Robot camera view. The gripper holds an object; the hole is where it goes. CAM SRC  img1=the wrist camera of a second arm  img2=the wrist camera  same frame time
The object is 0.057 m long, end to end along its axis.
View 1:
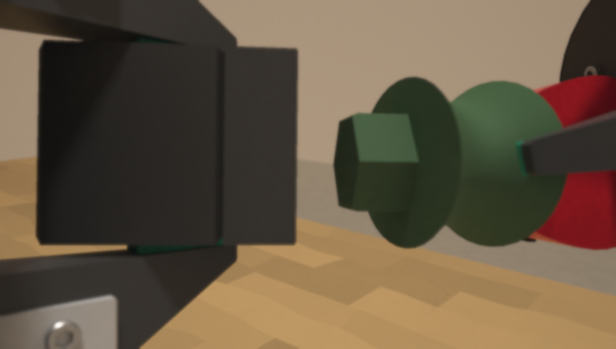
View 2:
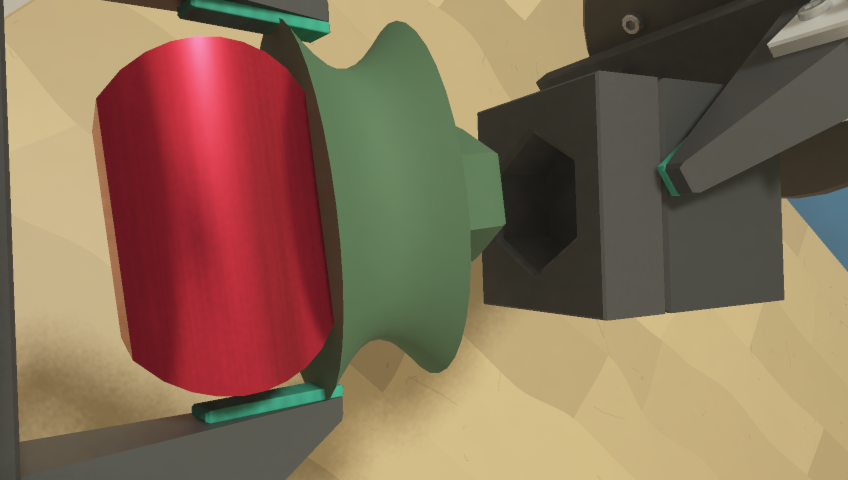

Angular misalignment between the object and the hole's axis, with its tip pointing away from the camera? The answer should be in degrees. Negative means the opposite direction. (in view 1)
-5

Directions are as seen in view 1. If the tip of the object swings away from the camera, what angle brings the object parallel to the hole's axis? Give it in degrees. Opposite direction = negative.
+5

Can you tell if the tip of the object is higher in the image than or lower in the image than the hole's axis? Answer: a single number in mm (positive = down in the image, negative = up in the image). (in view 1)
+2

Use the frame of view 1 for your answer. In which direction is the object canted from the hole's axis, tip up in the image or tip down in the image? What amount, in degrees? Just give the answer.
0°

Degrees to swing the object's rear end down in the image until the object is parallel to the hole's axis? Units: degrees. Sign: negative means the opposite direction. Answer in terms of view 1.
0

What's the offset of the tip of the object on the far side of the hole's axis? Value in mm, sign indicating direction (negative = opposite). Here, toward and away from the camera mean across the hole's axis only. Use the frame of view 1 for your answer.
-2
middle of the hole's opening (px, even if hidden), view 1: (291, 152)
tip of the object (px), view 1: (344, 162)
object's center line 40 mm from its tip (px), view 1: (511, 165)
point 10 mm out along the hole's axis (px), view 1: (336, 153)
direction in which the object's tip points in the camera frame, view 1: [-0.98, -0.01, -0.18]
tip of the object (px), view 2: (470, 193)
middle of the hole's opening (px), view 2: (532, 202)
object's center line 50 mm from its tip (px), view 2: (165, 227)
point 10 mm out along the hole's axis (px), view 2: (484, 203)
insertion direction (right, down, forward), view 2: [0.89, -0.03, 0.46]
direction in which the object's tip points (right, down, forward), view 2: [0.88, -0.13, 0.46]
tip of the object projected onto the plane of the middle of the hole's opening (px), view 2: (524, 193)
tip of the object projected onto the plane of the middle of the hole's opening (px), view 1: (292, 162)

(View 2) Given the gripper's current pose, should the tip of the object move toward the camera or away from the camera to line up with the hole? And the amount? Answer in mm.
toward, 2 mm

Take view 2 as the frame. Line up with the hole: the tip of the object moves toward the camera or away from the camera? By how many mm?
toward, 2 mm

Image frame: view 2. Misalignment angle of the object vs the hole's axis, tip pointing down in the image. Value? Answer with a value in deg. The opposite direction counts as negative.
-5
